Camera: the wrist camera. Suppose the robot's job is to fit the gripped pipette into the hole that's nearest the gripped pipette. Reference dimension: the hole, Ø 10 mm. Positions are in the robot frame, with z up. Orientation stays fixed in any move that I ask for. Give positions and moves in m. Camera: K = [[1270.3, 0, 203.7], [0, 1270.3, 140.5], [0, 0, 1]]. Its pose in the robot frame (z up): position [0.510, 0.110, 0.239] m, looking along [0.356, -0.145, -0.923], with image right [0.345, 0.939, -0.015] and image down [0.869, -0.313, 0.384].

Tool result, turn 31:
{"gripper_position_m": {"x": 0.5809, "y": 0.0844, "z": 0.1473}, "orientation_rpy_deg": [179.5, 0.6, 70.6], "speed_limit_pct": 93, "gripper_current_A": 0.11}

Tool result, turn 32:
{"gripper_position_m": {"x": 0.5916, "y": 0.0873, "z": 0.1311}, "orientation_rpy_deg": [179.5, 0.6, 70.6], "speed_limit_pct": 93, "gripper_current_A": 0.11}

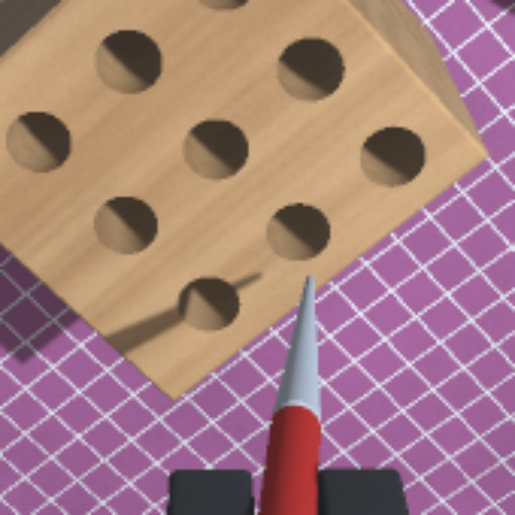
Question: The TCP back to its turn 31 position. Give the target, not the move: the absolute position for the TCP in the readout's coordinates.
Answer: {"x": 0.5809, "y": 0.0844, "z": 0.1473}

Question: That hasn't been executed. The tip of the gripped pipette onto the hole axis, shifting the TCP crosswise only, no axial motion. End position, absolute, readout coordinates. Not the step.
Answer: {"x": 0.5900, "y": 0.0867, "z": 0.1311}
